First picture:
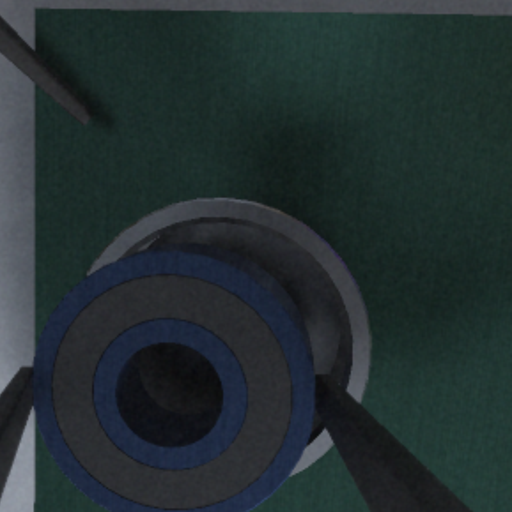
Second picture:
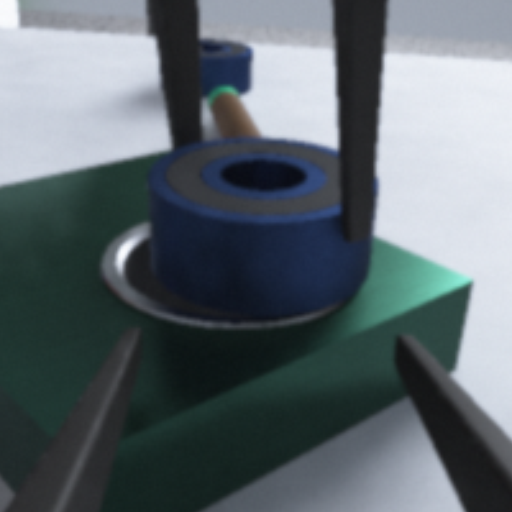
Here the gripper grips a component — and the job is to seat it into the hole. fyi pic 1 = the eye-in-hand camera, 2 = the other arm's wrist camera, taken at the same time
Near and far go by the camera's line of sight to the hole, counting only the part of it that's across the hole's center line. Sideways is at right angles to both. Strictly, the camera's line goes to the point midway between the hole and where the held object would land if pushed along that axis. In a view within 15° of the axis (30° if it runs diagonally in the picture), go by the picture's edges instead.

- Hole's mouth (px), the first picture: [215, 352]
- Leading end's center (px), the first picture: [185, 368]
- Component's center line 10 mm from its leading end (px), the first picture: [177, 382]
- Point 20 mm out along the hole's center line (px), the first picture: [202, 383]
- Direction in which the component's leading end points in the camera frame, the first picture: [0.17, -0.20, 0.96]
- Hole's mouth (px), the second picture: [232, 259]
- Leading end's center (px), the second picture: [260, 259]
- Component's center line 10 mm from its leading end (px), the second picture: [262, 213]
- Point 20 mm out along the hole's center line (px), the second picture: [236, 165]
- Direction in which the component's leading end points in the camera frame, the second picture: [-0.03, 0.86, 0.51]
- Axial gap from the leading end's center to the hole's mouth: 1.1 mm
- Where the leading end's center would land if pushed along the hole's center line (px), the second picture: [260, 264]
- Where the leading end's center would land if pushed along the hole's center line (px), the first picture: [186, 367]

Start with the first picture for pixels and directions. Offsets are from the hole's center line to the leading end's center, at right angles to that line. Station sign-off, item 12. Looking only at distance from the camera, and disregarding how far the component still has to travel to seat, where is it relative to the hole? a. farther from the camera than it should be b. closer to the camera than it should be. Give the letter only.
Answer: a

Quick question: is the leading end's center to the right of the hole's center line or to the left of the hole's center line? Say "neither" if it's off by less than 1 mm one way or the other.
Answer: Left

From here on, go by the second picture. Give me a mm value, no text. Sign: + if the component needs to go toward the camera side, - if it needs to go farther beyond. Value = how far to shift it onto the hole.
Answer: -1.6
